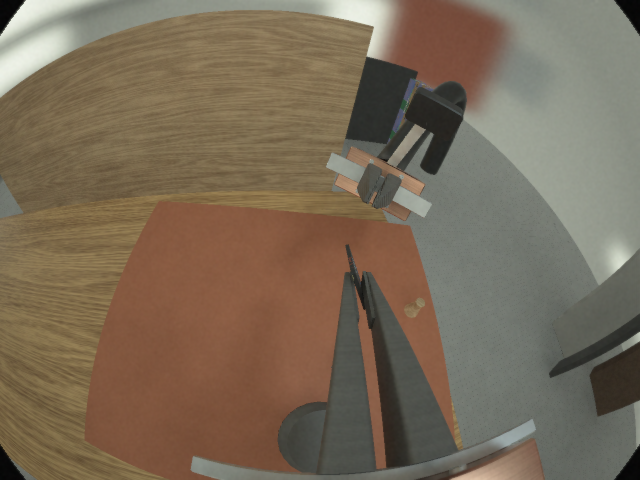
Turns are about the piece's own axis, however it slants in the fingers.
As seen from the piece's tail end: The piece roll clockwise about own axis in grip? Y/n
no

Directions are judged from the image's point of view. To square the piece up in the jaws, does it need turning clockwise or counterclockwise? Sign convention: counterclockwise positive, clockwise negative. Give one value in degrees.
-20

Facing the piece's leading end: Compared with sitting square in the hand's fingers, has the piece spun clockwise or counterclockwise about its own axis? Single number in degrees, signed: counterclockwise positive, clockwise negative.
-20

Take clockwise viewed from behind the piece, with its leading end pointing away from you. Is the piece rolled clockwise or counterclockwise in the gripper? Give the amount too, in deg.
counterclockwise, 20°
